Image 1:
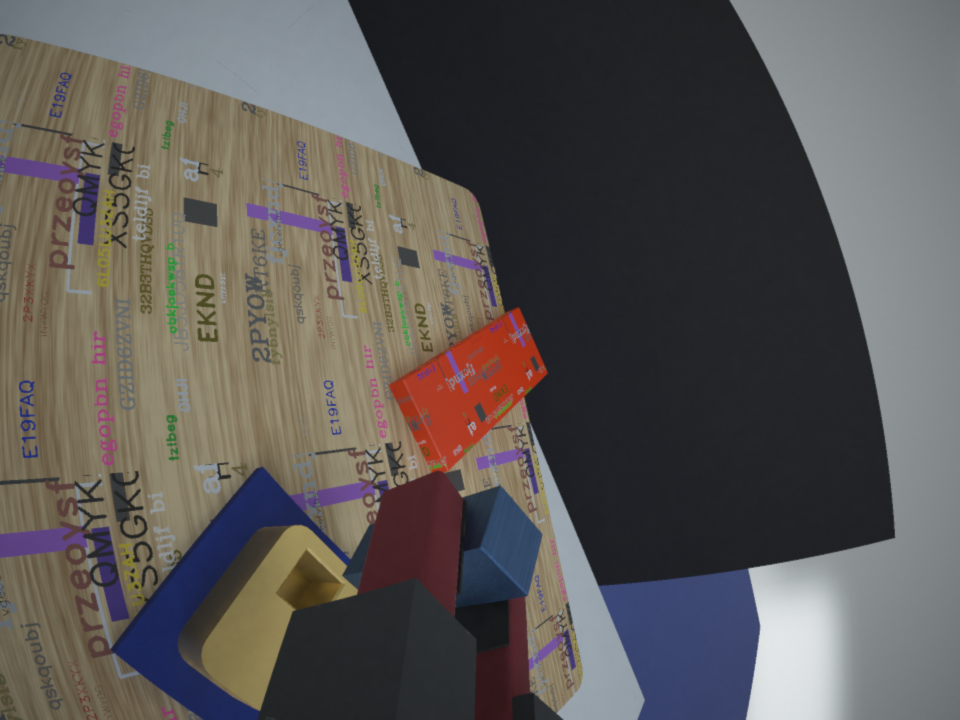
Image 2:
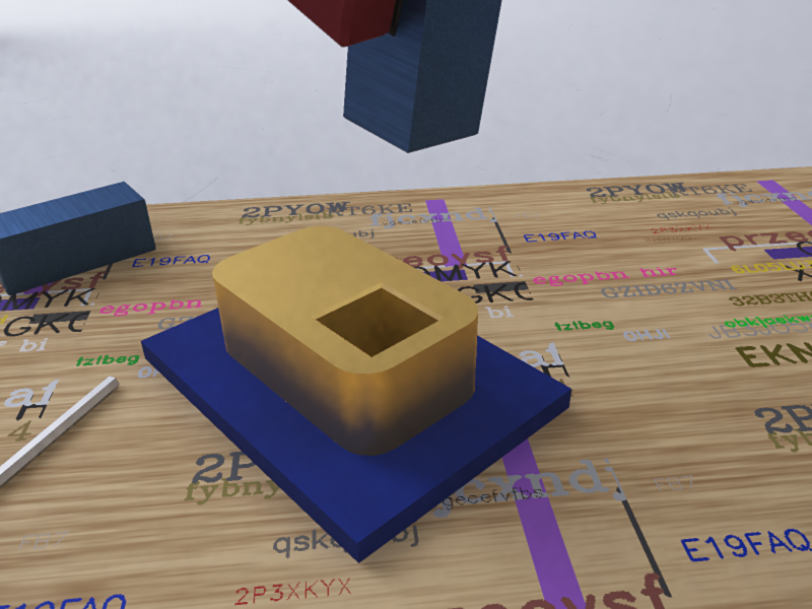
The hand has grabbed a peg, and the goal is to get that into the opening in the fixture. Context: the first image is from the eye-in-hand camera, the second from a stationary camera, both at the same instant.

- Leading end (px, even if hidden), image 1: [377, 570]
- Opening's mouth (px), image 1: [312, 588]
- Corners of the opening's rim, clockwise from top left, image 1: [308, 549], [343, 583], [317, 626], [278, 592]
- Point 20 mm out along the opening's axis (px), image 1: [339, 590]
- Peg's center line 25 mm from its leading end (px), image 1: [428, 560]
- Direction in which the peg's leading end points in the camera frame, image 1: [-0.78, 0.39, 0.48]
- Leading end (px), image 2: [410, 127]
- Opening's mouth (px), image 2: [376, 317]
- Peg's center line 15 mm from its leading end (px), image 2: [418, 65]
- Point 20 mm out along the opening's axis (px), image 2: [374, 252]
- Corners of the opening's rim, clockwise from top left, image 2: [315, 316], [381, 284], [439, 317], [371, 354]
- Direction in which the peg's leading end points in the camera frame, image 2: [-0.11, 0.81, 0.57]
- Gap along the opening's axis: 51.6 mm
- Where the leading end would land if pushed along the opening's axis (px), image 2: [412, 306]
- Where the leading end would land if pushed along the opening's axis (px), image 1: [298, 567]
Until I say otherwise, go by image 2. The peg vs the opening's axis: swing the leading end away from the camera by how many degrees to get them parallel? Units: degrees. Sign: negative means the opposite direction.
-3
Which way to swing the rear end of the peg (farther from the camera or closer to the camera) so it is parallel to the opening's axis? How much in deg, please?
3° farther
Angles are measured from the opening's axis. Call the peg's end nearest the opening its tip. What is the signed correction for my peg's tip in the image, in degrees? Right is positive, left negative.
7°
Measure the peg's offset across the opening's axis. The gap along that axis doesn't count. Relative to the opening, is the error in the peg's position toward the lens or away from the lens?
Away from the lens
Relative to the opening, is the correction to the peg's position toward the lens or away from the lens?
Toward the lens
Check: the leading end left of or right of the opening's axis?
Right
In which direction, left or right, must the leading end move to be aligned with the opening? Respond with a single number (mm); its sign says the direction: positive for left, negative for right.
10.0
